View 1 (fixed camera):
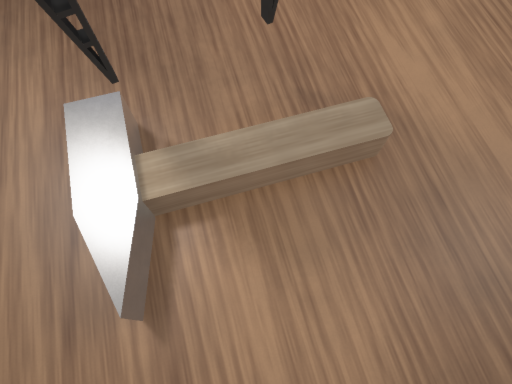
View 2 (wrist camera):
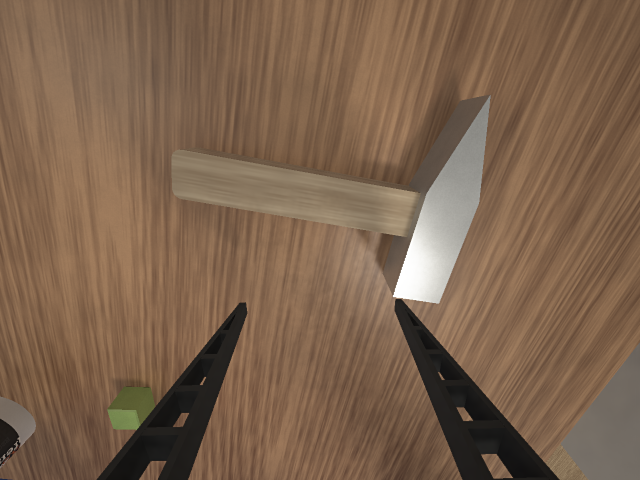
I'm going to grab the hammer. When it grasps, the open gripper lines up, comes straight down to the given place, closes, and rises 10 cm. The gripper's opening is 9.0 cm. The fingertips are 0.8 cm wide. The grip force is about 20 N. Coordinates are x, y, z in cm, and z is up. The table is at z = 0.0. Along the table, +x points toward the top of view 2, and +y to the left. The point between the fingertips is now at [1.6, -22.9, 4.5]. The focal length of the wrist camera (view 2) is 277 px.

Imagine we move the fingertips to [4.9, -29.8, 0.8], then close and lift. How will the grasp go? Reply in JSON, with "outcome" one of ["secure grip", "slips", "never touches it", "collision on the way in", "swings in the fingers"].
{"outcome": "secure grip"}

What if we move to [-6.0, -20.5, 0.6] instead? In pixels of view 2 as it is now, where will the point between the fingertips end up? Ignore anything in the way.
[291, 354]

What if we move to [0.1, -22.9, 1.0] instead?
[320, 294]

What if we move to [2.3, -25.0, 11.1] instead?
[378, 392]

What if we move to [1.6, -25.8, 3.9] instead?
[366, 300]

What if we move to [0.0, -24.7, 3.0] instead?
[347, 312]

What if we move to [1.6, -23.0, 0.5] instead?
[321, 274]

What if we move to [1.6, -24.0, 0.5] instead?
[334, 274]

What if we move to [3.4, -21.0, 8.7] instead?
[279, 326]
